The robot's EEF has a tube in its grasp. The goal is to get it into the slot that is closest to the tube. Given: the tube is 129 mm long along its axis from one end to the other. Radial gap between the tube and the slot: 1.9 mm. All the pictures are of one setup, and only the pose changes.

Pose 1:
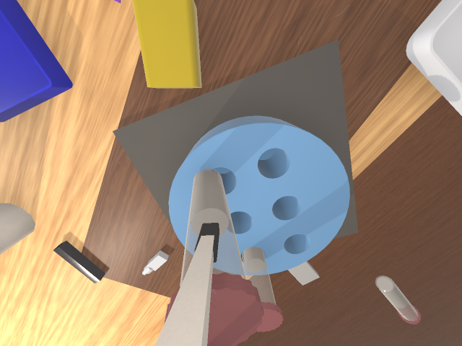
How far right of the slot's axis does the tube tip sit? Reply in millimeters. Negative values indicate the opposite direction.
-13.4

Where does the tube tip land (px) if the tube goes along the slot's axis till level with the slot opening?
[208, 180]

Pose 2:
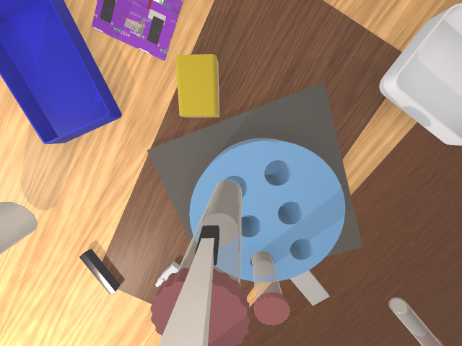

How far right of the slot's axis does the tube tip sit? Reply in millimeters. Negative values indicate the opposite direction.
-6.4

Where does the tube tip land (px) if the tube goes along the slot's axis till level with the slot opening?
[229, 181]

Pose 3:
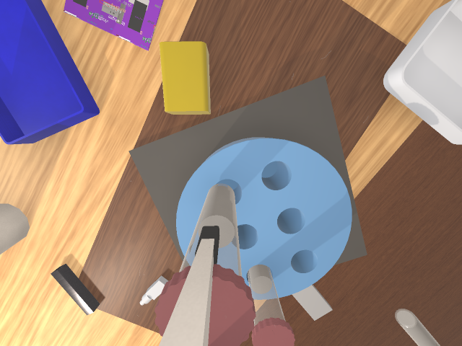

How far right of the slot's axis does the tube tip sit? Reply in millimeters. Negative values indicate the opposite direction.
-6.3

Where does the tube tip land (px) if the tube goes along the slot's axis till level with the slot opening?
[221, 193]

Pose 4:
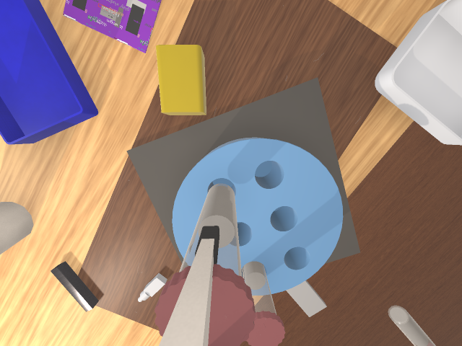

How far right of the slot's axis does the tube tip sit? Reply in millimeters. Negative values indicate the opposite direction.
0.0

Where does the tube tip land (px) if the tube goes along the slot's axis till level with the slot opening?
[221, 191]

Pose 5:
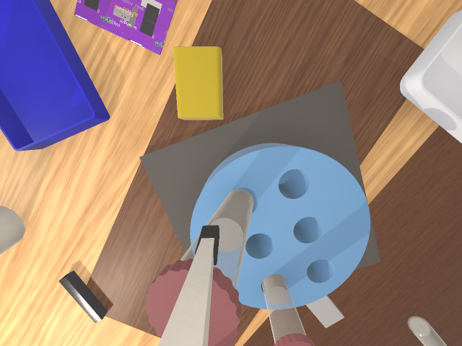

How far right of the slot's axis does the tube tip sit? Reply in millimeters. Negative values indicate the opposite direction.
-3.2

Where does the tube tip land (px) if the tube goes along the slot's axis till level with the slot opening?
[239, 200]

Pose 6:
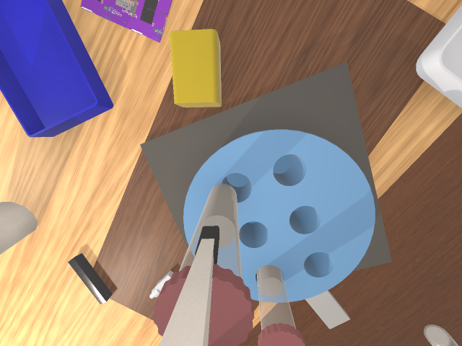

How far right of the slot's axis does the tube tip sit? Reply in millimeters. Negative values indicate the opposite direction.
-11.0

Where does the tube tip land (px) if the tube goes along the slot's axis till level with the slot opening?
[223, 196]

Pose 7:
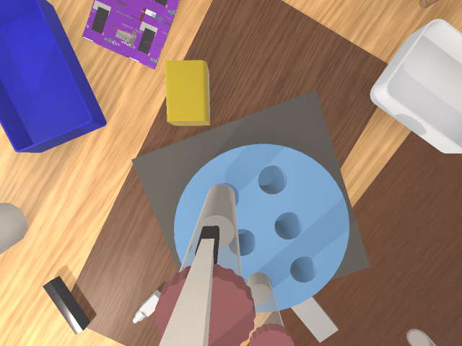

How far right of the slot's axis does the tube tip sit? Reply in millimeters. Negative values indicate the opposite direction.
-3.6

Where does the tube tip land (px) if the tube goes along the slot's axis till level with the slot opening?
[221, 193]

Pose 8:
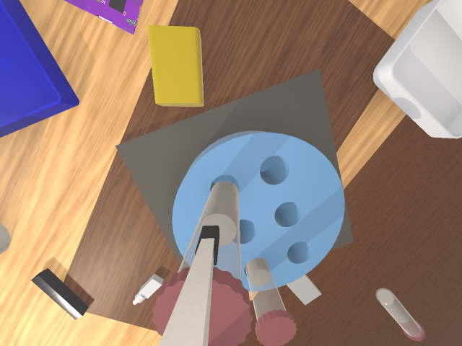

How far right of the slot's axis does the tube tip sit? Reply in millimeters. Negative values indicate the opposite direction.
-1.1

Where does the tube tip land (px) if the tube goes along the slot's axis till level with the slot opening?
[224, 191]
